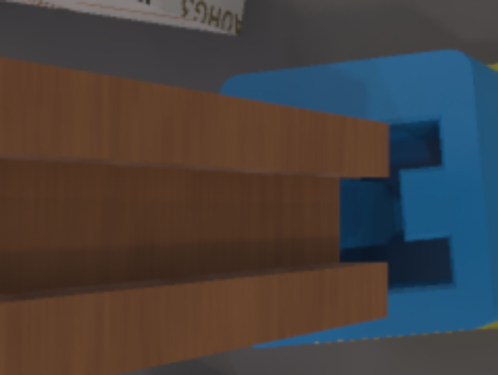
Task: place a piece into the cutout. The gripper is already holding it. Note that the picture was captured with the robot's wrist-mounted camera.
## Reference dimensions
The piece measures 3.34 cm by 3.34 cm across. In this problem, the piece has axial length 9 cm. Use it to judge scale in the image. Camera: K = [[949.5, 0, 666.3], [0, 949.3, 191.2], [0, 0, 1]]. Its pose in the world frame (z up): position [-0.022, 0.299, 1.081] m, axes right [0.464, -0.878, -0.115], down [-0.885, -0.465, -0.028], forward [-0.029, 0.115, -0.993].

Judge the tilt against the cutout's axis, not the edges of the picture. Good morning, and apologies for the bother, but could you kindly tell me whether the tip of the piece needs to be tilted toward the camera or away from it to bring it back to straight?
Away
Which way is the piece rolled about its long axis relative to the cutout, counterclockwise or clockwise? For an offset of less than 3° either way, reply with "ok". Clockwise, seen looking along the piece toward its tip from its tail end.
clockwise
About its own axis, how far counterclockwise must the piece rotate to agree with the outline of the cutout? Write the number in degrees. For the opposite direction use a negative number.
+5
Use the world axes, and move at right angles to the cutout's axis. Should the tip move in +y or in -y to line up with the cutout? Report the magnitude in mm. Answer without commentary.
+y, 1.6 mm
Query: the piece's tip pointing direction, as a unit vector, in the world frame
[0.06, -0.10, -0.99]
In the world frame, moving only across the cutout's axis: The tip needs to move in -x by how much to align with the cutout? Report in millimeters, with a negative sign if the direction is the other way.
-1.6
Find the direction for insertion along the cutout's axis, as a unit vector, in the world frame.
[0.00, 0.00, -1.00]
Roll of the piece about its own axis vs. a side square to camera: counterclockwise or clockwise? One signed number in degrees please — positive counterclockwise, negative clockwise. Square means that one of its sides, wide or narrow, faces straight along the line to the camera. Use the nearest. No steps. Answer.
-1
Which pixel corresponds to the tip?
(302, 220)
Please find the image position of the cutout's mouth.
(364, 209)
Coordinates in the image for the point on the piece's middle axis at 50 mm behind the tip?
(59, 224)
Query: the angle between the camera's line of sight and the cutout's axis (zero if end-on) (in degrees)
24°
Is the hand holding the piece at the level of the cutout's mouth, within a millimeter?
no
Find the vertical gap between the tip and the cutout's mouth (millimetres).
27.0 mm
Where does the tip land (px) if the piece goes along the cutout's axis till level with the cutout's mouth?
(367, 219)
